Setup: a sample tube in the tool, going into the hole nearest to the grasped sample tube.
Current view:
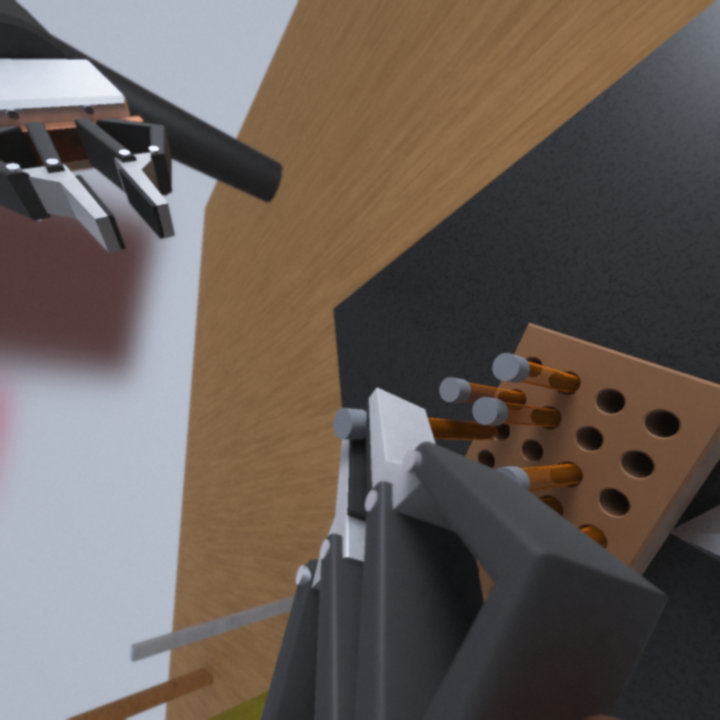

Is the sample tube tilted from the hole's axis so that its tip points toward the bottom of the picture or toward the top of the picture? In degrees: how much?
0°
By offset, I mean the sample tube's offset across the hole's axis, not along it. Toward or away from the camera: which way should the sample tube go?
Away from the camera
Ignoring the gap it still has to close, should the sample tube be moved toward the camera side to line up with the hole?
No
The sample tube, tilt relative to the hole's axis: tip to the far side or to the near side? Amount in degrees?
1° to the far side
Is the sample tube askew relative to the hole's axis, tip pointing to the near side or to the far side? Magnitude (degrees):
1° to the far side
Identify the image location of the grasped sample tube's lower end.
(496, 432)
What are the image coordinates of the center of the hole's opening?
(500, 430)
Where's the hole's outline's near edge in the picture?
(509, 430)
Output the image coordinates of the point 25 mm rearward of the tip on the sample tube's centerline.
(466, 430)
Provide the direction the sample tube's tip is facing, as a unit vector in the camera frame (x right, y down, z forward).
[0.77, 0.16, 0.62]
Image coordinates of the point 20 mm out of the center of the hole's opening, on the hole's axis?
(477, 429)
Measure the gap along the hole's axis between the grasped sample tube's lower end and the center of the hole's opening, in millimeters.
5.3
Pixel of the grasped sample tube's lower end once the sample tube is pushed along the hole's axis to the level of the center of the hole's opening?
(501, 432)
